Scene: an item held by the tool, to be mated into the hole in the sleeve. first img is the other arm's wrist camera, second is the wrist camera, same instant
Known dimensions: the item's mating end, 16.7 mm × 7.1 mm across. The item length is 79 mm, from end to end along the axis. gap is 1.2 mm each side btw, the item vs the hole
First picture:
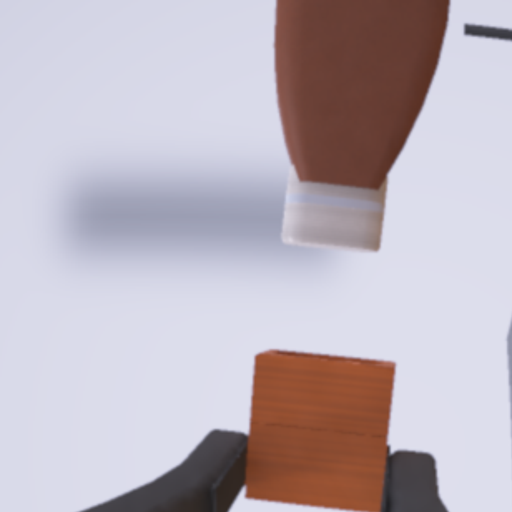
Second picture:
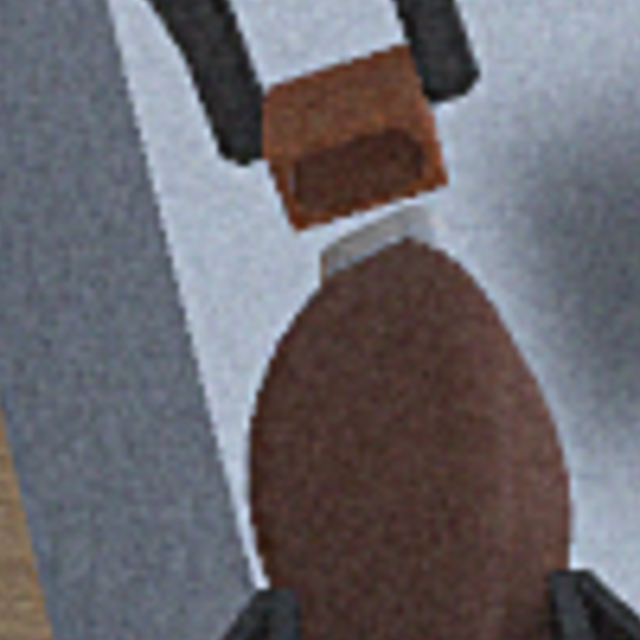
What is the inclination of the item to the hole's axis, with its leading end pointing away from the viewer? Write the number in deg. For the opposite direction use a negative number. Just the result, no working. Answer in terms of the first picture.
-1
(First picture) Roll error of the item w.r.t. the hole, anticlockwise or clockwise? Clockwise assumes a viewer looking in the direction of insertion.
anticlockwise
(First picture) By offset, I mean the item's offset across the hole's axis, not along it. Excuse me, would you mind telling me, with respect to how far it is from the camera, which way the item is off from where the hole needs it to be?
Too far from the camera
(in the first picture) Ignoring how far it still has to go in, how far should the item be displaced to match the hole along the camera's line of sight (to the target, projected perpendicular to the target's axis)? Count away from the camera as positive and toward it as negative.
-2 mm
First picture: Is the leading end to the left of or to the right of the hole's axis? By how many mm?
left, 2 mm
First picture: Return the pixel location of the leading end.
(330, 247)
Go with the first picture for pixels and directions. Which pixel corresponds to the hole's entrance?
(329, 357)
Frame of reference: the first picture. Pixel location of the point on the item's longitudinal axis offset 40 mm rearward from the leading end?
(358, 28)
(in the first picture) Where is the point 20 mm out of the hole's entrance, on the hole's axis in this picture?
(341, 237)
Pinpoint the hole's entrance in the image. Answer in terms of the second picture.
(356, 171)
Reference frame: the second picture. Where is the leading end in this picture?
(381, 244)
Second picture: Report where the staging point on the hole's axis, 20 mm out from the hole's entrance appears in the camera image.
(363, 242)
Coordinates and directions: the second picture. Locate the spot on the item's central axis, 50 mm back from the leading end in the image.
(409, 497)
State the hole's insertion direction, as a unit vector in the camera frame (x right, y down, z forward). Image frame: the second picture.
[0.02, -0.41, 0.91]
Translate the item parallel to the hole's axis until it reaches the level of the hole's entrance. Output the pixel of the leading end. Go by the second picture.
(373, 179)
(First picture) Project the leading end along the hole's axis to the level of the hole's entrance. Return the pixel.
(319, 355)
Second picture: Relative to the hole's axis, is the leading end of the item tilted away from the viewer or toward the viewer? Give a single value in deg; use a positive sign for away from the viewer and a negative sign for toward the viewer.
-1
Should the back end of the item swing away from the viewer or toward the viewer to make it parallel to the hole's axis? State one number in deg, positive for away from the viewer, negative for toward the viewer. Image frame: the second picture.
-1
